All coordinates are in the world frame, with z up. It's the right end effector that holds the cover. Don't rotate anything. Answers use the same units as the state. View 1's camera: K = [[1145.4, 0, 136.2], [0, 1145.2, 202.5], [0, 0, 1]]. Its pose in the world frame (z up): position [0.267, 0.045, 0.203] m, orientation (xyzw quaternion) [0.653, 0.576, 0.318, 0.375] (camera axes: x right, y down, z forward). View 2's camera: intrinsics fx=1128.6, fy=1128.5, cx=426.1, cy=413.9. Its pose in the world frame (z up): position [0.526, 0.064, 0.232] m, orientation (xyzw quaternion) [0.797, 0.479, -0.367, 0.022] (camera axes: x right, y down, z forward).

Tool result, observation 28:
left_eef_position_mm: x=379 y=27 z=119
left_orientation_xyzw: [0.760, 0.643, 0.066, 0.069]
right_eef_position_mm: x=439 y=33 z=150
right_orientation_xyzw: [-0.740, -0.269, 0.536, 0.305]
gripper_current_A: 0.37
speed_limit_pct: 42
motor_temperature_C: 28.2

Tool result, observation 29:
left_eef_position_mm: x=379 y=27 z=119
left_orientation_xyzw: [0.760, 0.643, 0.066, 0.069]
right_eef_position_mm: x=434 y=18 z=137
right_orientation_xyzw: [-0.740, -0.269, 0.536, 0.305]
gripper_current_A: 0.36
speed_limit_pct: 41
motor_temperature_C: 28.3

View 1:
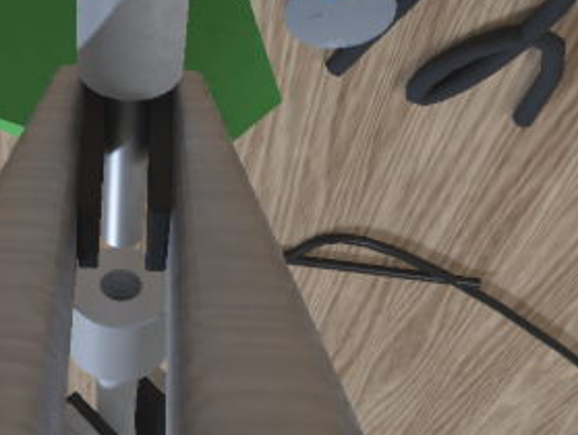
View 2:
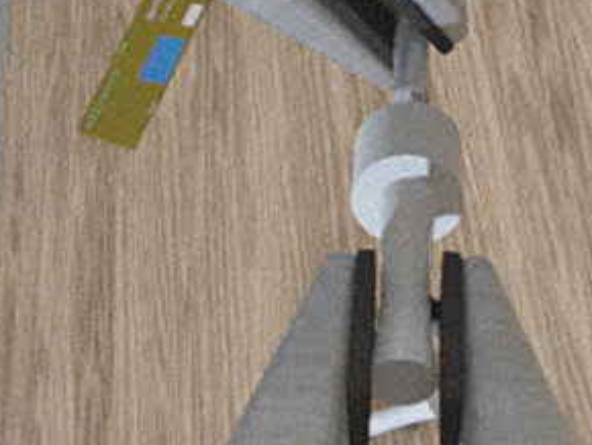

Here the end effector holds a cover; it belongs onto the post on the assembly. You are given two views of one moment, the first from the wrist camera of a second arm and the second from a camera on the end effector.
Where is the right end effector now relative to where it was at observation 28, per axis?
x=-5 y=-15 z=-13
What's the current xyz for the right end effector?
x=434 y=18 z=137
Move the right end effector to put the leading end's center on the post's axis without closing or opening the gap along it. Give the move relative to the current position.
x=0 y=0 z=0
